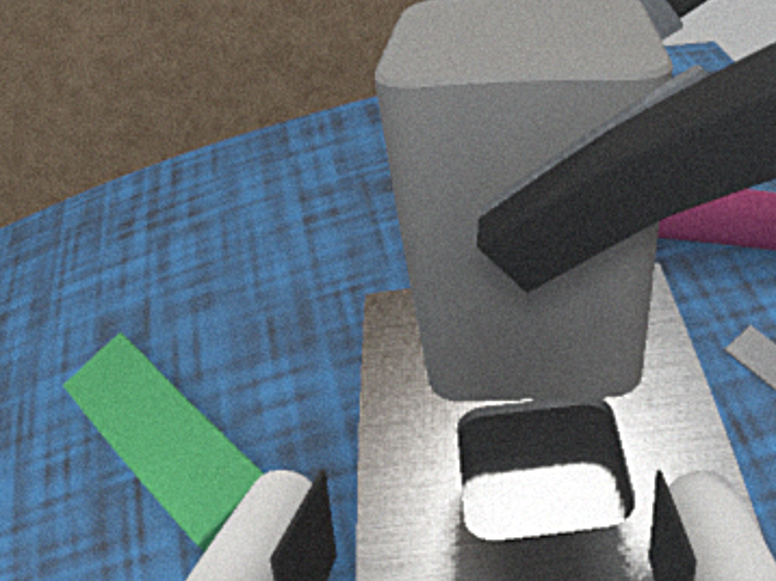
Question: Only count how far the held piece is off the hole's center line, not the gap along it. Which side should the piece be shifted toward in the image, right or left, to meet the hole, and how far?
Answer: Right, 1.0 mm
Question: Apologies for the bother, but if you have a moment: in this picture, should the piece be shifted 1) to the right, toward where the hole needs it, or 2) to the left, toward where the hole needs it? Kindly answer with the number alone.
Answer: 1
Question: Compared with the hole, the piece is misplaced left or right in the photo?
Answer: Left
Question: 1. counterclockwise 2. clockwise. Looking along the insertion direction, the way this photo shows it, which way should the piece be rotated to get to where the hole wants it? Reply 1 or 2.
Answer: 1
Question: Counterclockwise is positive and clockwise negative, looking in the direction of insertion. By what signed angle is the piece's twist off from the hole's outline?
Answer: -7°
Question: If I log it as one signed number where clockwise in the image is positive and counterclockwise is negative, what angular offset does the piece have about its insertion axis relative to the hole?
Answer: 7°
